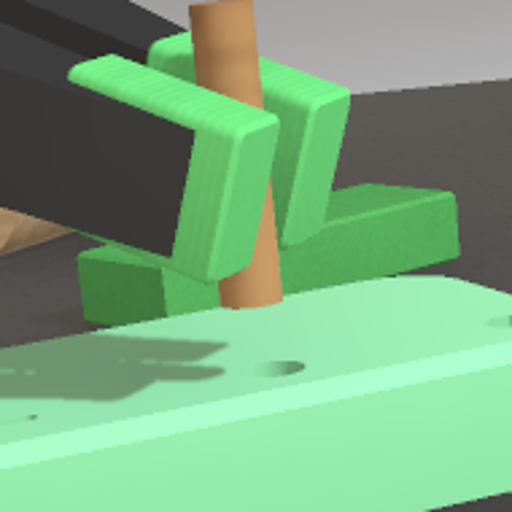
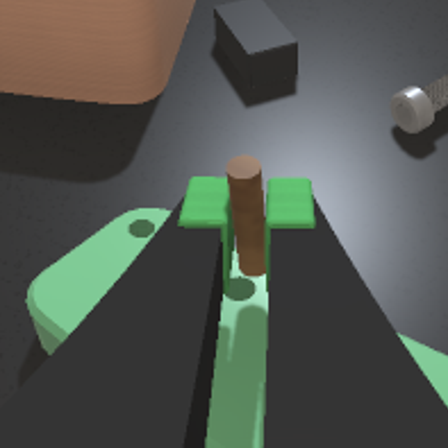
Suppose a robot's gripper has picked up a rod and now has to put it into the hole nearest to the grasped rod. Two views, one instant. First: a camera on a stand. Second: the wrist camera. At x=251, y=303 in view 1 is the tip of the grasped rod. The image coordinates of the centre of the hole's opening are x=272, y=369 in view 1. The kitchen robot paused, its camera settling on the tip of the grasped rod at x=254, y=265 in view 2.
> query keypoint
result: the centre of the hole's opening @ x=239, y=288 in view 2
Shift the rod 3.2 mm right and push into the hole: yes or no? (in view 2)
No. That move goes the wrong way. Tilt the rod's top 2° right, pivoting on its leading end. Move the rod 3.2 mm left. Then guide it straight in.
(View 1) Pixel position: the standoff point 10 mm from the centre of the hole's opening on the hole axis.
x=262, y=268
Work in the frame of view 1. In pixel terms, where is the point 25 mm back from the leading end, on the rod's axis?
x=223, y=36
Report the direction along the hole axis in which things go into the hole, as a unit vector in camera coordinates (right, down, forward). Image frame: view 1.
[0.09, 0.94, 0.32]
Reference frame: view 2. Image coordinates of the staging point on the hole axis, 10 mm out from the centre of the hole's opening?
x=237, y=257
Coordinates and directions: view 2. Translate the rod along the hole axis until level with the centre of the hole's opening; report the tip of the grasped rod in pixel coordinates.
x=255, y=287
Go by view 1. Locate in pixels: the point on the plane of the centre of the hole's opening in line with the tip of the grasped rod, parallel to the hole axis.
x=258, y=377
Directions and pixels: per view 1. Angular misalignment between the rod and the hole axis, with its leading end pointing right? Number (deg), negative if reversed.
0
